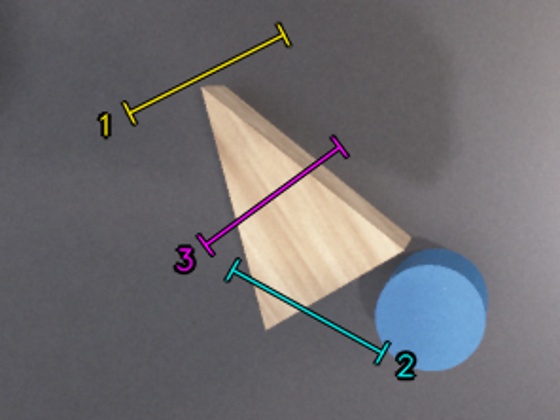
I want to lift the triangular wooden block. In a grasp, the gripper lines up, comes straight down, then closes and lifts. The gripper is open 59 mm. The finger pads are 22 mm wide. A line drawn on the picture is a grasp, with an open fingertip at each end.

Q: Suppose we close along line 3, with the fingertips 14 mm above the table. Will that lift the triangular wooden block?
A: Yes.
